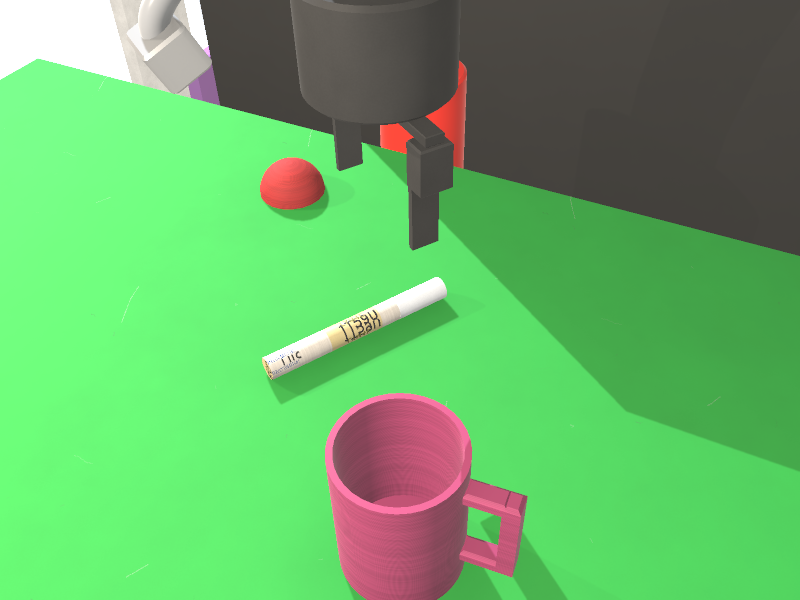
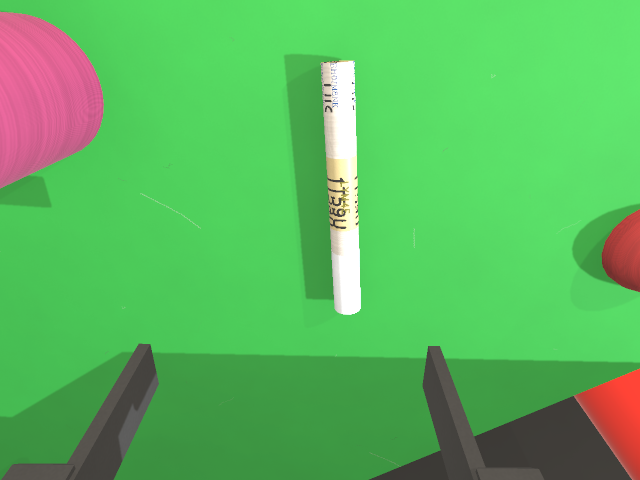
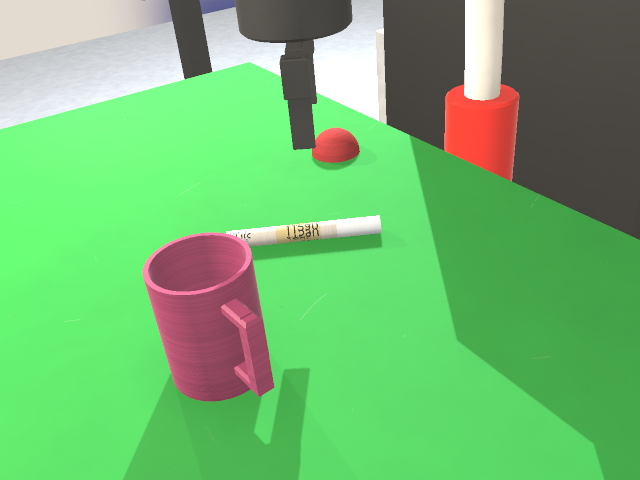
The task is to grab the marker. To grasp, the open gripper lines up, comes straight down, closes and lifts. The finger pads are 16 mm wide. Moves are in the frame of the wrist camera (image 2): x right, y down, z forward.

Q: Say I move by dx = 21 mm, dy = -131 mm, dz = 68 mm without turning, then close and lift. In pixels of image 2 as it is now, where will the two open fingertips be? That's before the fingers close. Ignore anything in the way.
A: (254, 49) and (432, 50)

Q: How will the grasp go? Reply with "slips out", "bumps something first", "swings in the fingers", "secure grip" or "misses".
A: secure grip
